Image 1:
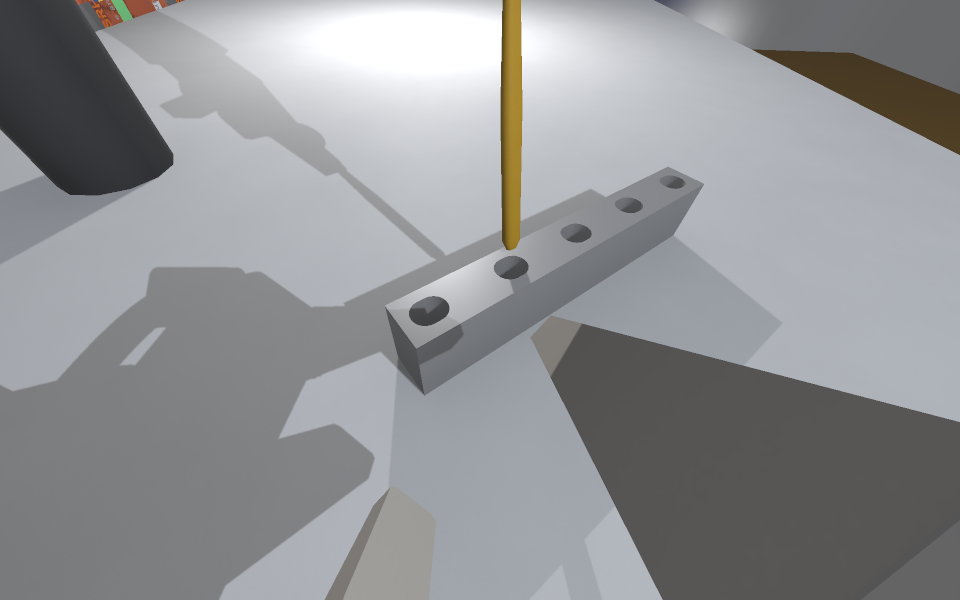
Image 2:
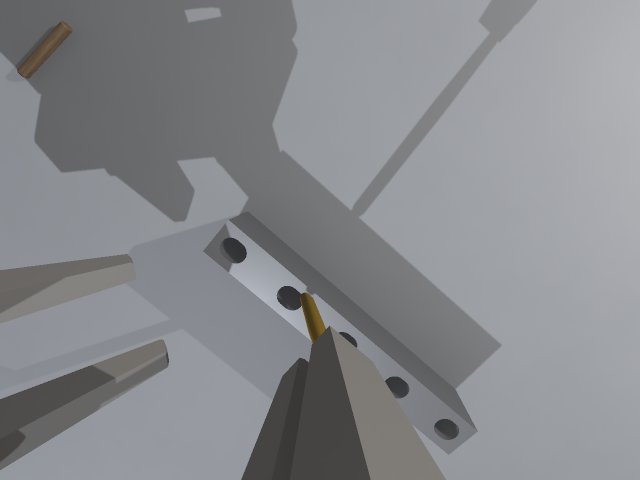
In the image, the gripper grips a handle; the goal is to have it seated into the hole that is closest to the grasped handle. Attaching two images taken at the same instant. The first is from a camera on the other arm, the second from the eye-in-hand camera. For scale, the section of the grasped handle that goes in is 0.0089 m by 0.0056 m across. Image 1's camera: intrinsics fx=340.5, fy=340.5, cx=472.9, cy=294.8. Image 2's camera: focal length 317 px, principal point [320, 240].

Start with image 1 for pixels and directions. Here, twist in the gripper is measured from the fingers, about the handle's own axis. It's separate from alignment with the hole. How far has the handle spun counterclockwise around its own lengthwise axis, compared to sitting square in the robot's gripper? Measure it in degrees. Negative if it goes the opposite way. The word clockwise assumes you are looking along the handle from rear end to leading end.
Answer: 0
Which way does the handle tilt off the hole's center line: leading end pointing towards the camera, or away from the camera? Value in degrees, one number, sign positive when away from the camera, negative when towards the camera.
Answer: -11
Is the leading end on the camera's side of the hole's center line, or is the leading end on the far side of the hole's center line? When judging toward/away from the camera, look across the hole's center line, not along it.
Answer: Far side
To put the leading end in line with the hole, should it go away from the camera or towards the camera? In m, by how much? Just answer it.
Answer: 0.010 m towards
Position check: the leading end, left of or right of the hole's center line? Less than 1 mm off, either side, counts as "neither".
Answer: Left
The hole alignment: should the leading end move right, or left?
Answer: Right
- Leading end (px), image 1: [511, 247]
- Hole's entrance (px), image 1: [511, 267]
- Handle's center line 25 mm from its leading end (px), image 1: [511, 195]
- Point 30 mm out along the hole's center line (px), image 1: [520, 211]
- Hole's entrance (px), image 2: [289, 298]
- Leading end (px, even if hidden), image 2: [306, 297]
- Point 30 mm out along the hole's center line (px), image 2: [280, 321]
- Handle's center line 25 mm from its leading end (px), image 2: [310, 309]
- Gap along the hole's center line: 0.003 m
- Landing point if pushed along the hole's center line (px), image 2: [306, 295]
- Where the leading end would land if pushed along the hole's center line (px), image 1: [510, 252]
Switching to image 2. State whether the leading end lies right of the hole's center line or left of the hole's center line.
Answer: Right
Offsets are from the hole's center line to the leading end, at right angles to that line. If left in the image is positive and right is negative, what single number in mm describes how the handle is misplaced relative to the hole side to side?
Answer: -9 mm
